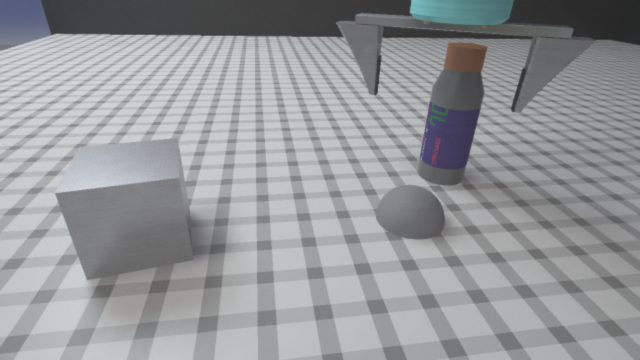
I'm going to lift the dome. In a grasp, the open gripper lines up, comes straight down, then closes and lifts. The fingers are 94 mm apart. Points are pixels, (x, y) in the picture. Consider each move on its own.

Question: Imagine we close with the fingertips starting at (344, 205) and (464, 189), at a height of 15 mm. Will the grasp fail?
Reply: Yes

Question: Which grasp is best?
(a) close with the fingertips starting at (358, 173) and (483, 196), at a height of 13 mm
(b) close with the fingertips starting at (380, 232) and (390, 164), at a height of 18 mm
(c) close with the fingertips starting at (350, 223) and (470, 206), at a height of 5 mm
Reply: (c)
